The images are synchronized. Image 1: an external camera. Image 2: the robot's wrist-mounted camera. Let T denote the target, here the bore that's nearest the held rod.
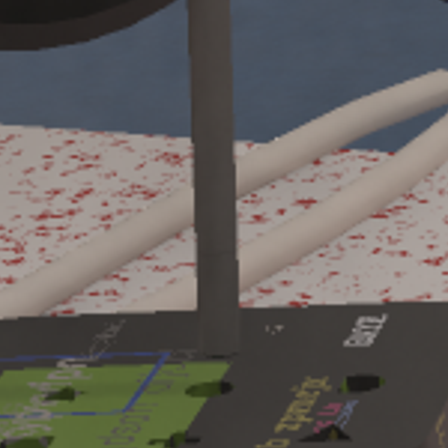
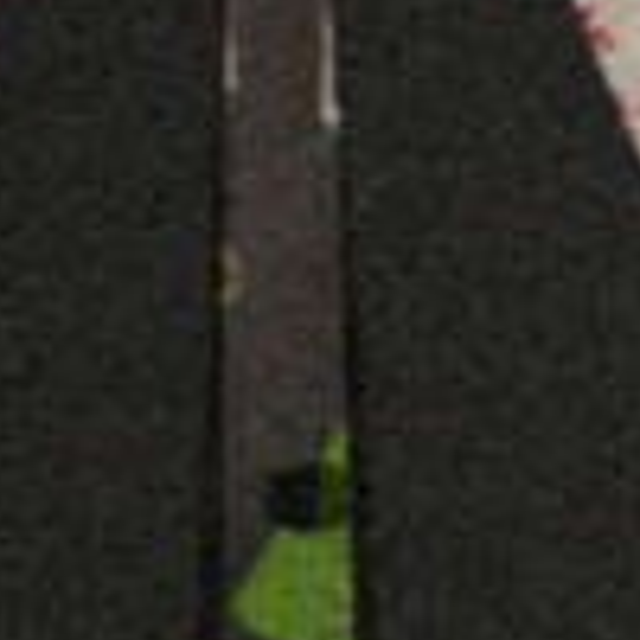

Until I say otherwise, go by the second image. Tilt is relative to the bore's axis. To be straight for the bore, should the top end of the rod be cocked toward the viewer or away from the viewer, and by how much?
Toward the viewer, 1.5°
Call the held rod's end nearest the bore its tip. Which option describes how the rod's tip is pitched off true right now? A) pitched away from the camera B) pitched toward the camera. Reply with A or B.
B
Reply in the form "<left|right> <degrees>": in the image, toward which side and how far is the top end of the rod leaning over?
left 4.3
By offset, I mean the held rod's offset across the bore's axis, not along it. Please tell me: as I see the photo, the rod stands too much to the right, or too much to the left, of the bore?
Too much to the left
